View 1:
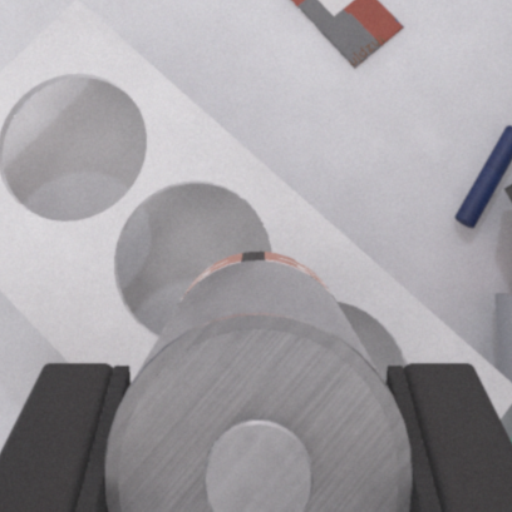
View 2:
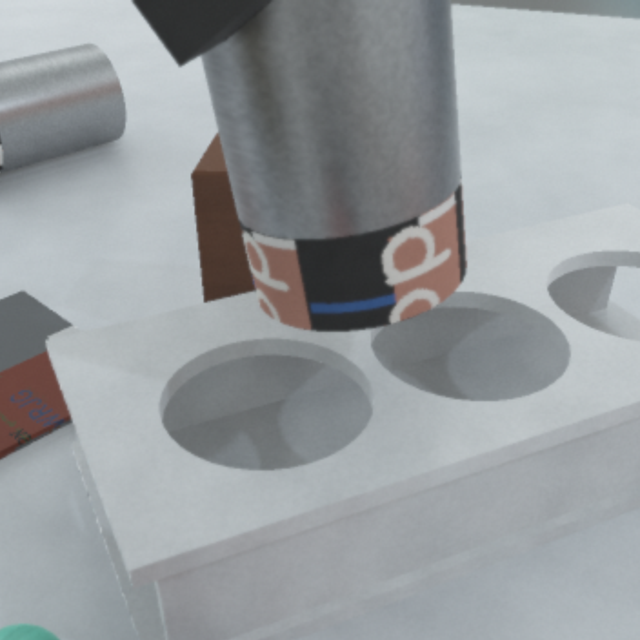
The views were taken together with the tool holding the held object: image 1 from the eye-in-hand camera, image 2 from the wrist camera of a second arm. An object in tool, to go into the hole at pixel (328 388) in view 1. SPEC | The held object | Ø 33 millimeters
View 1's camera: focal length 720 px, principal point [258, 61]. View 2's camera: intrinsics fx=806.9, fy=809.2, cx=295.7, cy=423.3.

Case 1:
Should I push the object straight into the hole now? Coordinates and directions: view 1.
Not yet. Tilt the object's rear end 10 degrees toward the top of the picture, pivoting on its tip. Move the object 14.1 mm to the right and 10.2 mm toward the bottom of the picture. Then push it straight in.
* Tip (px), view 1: [258, 340]
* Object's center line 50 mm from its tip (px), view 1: [258, 436]
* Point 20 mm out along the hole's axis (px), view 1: [335, 401]
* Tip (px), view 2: [360, 278]
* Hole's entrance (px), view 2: [266, 397]
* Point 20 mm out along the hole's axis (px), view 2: [261, 288]
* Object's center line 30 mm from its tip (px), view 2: [330, 79]
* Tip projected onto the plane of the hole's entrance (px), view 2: [356, 365]
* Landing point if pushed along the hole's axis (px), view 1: [260, 335]
